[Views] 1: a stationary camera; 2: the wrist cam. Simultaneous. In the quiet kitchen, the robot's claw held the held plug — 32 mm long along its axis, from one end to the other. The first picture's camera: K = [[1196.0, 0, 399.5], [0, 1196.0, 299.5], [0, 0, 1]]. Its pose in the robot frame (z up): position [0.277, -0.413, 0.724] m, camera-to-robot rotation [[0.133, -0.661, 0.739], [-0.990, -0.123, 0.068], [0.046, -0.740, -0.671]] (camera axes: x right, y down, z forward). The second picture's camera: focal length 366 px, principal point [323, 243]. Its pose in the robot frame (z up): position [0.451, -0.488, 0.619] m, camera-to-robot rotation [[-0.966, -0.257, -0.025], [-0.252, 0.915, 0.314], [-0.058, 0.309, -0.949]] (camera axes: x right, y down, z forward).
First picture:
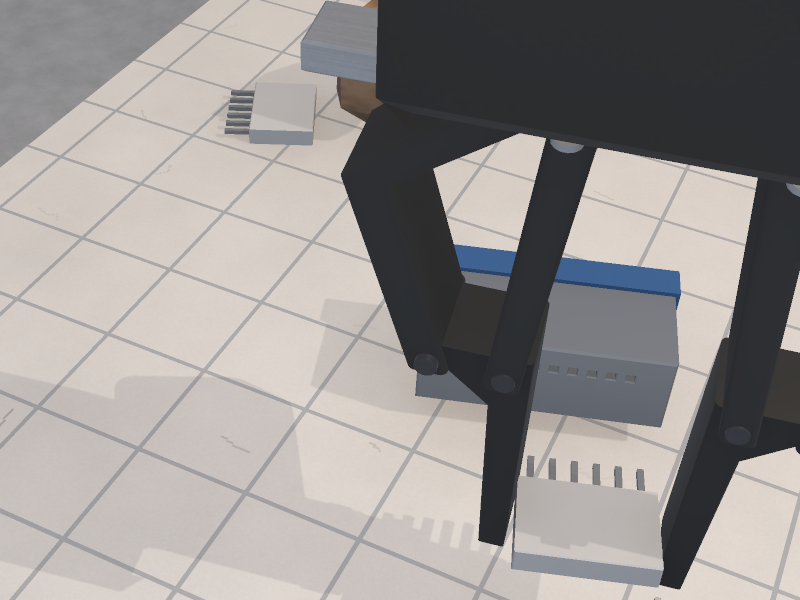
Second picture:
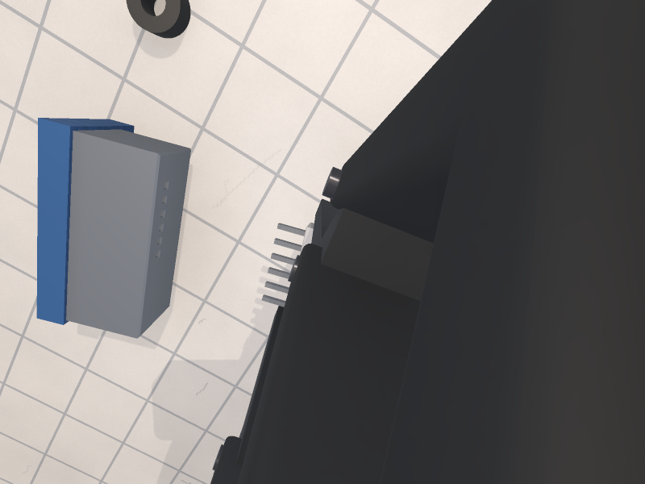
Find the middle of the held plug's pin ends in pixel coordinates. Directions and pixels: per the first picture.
[585, 464]
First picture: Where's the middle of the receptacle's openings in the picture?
[582, 373]
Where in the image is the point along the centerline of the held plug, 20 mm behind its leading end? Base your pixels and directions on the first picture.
[585, 528]
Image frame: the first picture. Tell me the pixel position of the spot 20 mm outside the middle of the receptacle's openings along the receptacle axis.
[580, 429]
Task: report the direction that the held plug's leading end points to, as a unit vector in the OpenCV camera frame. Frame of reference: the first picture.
[0.11, -0.59, 0.80]
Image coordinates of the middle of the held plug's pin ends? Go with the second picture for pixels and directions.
[270, 262]
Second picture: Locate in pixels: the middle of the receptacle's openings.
[162, 221]
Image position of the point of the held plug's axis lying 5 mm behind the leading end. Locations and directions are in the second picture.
[285, 267]
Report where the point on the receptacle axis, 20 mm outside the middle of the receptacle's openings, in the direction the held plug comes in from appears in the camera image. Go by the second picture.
[218, 236]
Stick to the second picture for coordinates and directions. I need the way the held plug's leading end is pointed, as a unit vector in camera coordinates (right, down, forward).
[-0.96, -0.27, 0.07]
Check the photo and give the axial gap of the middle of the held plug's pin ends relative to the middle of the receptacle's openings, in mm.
40.5
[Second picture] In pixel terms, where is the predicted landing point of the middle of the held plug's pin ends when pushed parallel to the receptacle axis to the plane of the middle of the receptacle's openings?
[146, 230]
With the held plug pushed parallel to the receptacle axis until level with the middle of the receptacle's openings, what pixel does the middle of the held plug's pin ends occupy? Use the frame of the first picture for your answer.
[588, 344]
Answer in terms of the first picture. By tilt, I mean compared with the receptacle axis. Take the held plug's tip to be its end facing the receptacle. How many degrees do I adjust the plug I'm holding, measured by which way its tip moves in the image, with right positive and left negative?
2°
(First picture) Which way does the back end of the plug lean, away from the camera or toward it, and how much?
Toward the camera, 5 degrees.
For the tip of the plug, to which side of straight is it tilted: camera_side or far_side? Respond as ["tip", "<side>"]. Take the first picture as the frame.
["tip", "far_side"]
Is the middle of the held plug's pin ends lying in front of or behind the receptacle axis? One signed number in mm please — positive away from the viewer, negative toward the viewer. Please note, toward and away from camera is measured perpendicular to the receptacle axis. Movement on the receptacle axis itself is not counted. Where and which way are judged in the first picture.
-10.3
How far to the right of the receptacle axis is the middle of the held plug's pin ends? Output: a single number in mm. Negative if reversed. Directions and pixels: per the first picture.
1.2
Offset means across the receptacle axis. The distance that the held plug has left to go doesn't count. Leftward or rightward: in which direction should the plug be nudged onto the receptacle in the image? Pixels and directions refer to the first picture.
Leftward
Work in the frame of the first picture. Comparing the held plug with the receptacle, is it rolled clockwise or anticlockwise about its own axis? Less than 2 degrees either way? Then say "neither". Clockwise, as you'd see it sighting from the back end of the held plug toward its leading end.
neither
